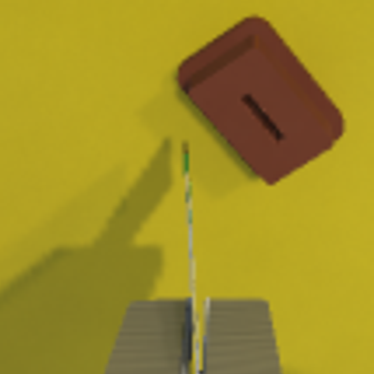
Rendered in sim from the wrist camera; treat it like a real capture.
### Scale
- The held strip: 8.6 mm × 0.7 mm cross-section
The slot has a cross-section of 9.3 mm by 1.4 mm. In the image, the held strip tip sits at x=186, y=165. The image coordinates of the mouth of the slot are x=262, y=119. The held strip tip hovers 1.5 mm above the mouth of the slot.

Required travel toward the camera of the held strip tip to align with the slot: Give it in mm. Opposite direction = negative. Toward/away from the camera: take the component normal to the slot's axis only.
8
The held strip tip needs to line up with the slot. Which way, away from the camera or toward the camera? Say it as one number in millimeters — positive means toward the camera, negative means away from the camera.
8
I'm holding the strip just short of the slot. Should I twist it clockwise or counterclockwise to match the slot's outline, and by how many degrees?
Counterclockwise, 35 degrees.
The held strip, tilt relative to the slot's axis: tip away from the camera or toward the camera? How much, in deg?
away, 3°
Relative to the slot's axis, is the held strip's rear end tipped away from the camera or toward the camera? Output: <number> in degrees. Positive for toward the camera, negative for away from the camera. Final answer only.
3
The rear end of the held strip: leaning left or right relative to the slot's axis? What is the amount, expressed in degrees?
right, 4°
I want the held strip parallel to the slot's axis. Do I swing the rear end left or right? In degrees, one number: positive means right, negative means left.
-4
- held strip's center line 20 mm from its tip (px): x=190, y=236
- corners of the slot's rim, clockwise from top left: x=240, y=99, x=247, y=94, x=284, y=138, x=277, y=142
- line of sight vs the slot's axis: 29°
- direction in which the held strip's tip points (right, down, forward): [-0.08, -0.51, 0.86]
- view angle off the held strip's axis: 29°
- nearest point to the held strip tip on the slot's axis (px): x=262, y=123
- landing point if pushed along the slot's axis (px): x=186, y=160
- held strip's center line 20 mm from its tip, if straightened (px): x=179, y=242
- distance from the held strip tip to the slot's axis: 14 mm
